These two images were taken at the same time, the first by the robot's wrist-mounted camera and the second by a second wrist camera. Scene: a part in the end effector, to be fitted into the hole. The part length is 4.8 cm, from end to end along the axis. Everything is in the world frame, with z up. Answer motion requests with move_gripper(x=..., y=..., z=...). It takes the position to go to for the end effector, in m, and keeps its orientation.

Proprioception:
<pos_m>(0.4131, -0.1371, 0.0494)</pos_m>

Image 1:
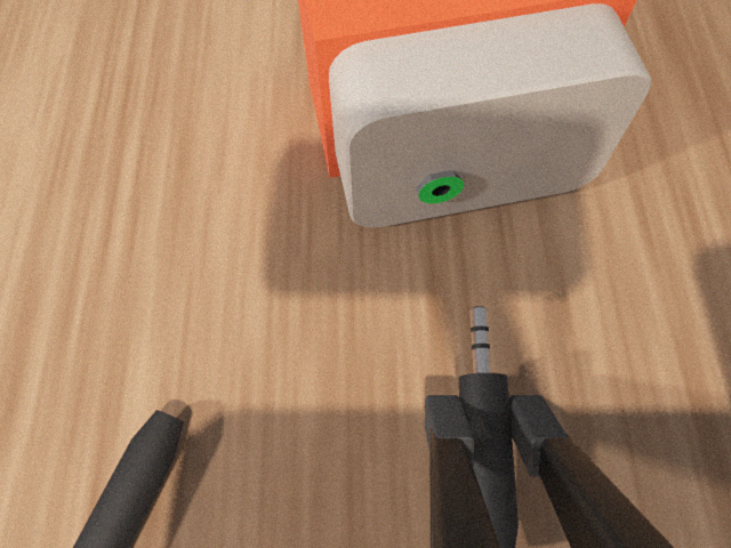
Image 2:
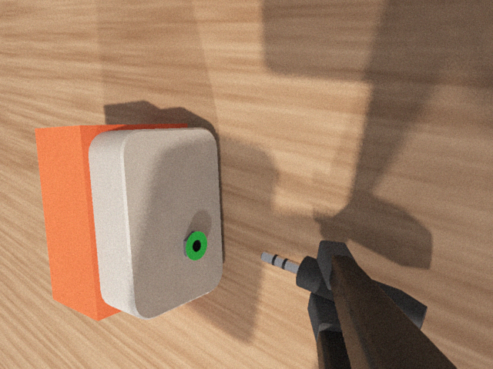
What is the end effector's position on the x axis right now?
0.4131
